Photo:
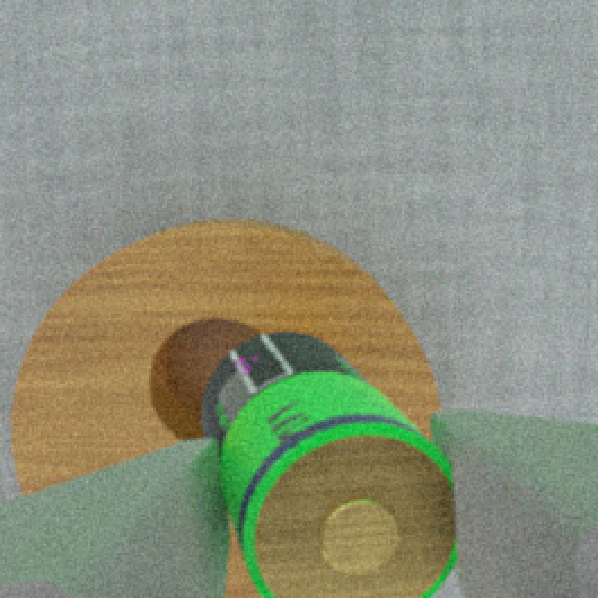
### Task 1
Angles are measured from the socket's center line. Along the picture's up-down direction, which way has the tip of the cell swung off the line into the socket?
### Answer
Upward
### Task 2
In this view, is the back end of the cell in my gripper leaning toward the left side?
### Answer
No
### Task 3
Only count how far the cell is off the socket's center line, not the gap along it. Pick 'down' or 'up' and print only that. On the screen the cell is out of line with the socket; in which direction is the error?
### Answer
up
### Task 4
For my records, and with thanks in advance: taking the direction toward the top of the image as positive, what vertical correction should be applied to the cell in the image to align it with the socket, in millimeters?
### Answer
-3.6 mm
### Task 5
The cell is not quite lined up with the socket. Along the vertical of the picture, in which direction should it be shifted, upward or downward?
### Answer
Downward
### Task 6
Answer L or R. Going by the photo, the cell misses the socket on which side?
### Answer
R
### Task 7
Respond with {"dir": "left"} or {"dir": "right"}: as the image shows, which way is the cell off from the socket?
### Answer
{"dir": "right"}
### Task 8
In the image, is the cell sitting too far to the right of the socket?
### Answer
Yes
